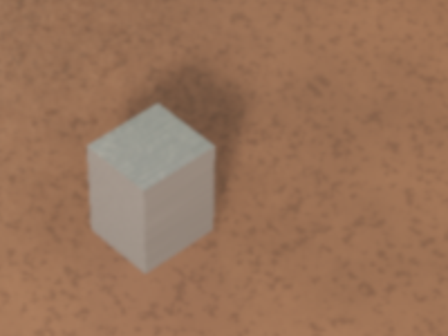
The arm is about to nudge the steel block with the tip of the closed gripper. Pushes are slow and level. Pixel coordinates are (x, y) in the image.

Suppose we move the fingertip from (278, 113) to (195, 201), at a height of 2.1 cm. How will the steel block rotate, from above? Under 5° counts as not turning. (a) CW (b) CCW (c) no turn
a
